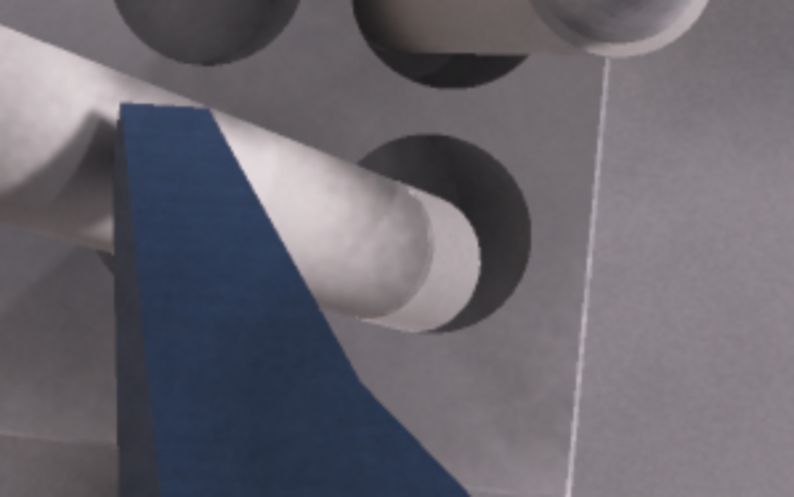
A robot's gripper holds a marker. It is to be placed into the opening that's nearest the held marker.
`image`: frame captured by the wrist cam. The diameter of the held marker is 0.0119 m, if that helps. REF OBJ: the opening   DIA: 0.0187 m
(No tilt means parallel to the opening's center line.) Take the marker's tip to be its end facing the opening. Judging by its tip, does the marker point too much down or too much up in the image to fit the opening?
down
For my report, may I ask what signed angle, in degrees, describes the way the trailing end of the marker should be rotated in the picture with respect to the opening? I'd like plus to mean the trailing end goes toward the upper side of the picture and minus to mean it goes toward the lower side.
-14°
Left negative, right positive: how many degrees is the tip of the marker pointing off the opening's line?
37°
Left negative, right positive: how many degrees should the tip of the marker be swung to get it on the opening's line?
-37°
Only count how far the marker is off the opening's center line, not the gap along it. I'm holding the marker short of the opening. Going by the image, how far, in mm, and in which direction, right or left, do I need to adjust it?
2.9 mm, right
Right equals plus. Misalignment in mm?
-2.9 mm
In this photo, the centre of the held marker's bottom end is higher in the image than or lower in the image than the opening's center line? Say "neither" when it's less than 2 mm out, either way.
neither
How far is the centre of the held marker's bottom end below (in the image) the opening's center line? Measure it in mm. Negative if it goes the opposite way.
+1.4
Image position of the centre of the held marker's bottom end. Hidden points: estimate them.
x=420, y=264
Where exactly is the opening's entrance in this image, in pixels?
x=429, y=233
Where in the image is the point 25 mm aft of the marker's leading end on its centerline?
x=263, y=212
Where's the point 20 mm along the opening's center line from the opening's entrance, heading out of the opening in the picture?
x=476, y=261
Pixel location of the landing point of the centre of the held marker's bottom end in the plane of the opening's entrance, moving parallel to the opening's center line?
x=398, y=248
